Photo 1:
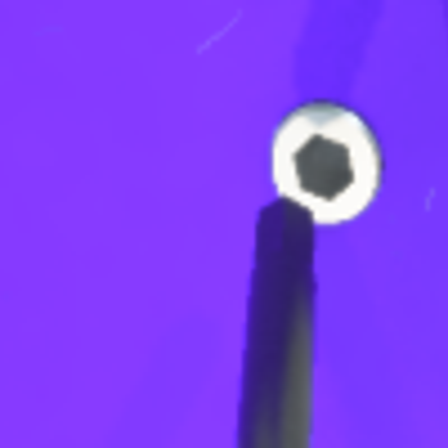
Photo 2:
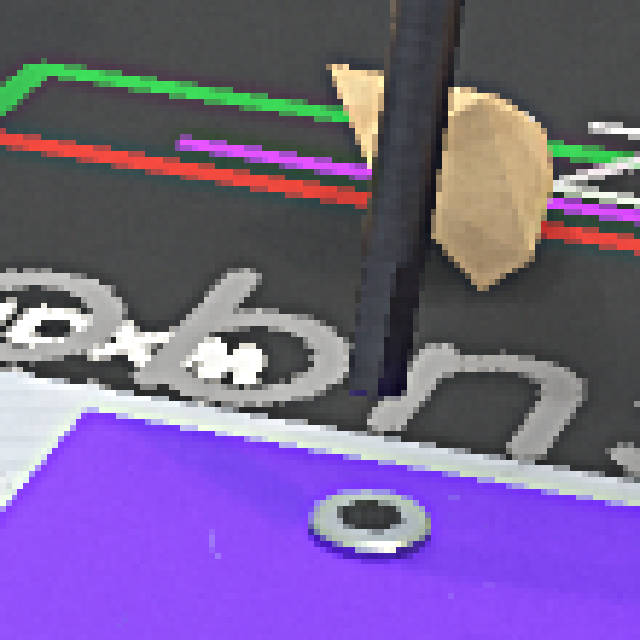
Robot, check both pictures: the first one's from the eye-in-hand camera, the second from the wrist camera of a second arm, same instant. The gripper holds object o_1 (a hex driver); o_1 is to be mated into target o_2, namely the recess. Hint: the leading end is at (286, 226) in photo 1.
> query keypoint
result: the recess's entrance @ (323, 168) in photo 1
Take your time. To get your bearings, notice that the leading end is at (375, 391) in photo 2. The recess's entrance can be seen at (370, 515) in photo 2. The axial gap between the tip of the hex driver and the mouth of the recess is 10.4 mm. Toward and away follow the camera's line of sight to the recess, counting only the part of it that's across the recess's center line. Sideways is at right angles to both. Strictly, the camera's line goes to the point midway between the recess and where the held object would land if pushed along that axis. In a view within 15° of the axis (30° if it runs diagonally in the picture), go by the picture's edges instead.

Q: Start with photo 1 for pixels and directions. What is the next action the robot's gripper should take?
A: Tilt the hex driver's rear end 9° left and 6° to the far side, pivoting on its leading end. Twist it 13° counterclockwise, as seen from its rear end. Move the hex driver 0.5 mm right. Then push it straight in.
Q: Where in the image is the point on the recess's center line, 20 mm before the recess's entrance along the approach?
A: (265, 284)
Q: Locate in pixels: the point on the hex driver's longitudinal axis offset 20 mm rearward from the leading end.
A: (279, 349)
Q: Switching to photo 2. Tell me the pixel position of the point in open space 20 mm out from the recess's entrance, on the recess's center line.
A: (387, 264)
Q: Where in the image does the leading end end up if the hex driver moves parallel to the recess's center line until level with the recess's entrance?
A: (367, 519)
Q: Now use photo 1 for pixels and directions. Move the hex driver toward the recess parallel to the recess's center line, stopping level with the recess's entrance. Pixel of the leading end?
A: (315, 168)
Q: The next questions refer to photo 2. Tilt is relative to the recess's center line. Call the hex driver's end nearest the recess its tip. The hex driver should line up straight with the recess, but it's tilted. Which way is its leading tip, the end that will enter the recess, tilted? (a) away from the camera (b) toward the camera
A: b
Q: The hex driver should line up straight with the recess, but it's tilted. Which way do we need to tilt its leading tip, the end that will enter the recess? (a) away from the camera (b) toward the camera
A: a
